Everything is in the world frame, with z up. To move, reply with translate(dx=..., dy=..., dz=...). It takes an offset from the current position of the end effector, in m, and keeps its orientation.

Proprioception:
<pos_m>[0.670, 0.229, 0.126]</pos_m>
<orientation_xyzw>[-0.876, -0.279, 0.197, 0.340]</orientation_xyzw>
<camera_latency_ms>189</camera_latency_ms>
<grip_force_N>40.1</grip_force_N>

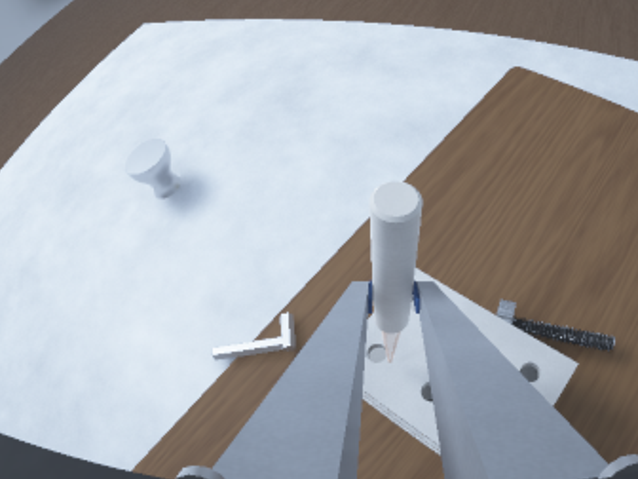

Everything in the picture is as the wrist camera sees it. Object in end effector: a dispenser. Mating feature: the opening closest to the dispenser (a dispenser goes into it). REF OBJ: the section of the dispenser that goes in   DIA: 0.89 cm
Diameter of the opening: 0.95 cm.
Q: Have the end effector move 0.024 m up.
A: translate(dx=0.000, dy=0.000, dz=0.024)
